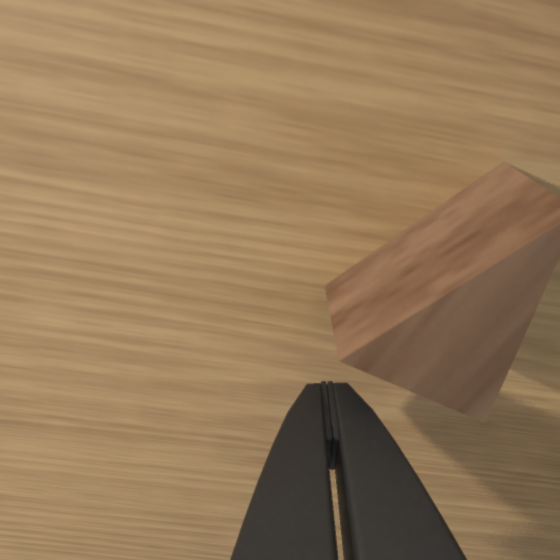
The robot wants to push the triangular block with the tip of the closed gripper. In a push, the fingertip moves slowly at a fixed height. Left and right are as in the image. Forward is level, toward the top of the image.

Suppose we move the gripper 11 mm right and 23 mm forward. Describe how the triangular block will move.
It slides, and turns clockwise by about 30° (seen from above).
